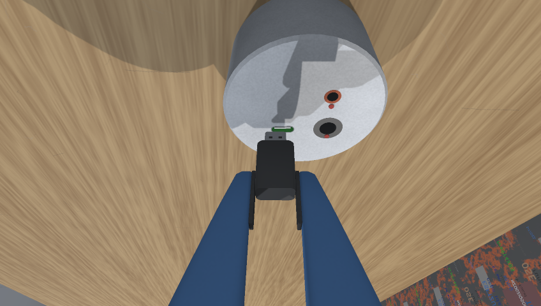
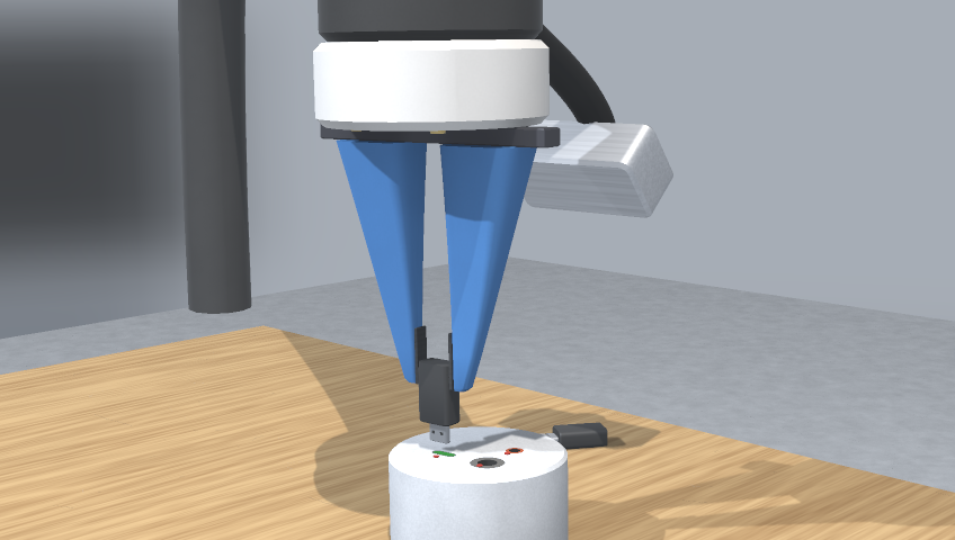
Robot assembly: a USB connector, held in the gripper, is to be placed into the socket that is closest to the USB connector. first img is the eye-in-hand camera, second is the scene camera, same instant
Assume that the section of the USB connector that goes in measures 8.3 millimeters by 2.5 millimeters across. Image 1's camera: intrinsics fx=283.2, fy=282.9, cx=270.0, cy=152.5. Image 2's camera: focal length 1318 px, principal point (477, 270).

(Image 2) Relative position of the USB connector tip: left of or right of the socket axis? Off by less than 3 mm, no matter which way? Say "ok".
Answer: ok
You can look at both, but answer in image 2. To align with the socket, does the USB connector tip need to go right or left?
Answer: Right
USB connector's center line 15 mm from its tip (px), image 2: (439, 398)
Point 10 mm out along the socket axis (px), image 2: (443, 425)
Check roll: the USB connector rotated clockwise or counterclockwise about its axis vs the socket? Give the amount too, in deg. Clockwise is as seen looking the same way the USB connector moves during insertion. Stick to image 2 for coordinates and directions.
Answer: 2° clockwise
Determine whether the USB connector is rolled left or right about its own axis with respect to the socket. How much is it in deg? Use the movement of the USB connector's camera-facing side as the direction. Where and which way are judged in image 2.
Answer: 2° left
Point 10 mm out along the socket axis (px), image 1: (282, 148)
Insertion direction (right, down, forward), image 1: [0.01, -0.77, 0.64]
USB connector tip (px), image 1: (275, 133)
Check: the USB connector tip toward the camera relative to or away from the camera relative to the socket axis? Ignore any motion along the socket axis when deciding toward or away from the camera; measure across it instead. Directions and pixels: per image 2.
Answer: Away
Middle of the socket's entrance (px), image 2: (444, 453)
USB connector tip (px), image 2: (439, 441)
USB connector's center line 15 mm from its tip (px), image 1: (275, 163)
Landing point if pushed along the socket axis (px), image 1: (275, 127)
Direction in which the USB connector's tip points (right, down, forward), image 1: [0.01, -0.77, 0.64]
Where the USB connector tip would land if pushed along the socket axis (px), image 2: (440, 451)
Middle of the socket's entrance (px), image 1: (282, 129)
